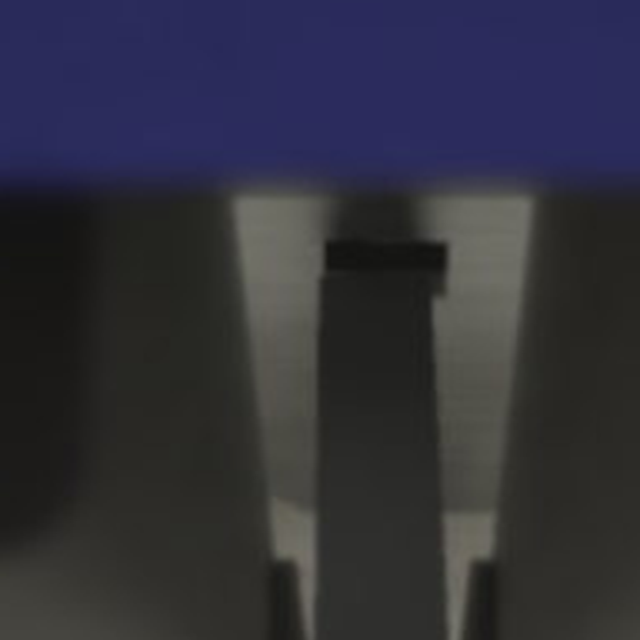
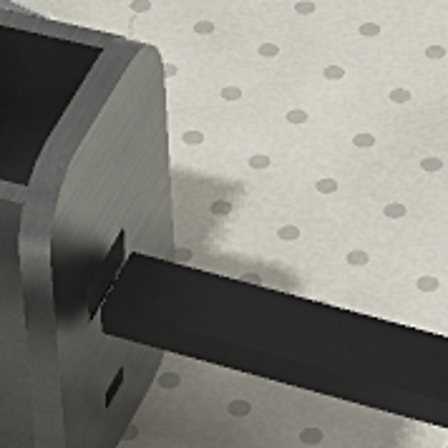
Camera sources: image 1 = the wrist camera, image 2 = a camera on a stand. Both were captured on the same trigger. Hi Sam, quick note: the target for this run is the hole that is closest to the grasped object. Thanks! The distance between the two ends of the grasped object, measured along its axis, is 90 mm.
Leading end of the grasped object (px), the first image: (374, 294)
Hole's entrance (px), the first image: (384, 269)
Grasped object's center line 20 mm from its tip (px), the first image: (377, 445)
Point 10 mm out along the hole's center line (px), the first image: (384, 336)
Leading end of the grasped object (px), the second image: (115, 291)
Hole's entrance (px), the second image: (106, 274)
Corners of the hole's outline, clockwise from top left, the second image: (123, 228), (125, 261), (90, 321), (87, 288)
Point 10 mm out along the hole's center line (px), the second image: (181, 293)
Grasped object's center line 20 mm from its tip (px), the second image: (267, 333)
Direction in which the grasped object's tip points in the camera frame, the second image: [-0.94, -0.22, 0.28]
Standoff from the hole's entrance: 1.5 mm
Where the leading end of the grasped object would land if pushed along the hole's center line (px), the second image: (104, 288)
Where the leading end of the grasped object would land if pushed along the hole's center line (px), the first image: (374, 284)

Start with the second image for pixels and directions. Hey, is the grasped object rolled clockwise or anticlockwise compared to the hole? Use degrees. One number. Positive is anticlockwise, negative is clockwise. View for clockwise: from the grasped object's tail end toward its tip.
1

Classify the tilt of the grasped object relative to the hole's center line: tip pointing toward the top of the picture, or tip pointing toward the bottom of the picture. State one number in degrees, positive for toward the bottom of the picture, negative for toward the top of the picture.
-1

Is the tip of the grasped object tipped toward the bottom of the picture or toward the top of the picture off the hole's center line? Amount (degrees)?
1 degree up

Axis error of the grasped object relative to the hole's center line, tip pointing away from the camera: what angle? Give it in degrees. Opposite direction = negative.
-3

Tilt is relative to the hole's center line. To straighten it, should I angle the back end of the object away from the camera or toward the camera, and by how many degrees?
Toward the camera, 3 degrees

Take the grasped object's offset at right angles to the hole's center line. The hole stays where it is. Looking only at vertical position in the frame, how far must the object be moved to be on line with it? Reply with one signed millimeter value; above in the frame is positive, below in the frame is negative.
+1.7 mm

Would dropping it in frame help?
No

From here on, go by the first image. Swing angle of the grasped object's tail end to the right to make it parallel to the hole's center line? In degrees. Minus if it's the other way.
-1
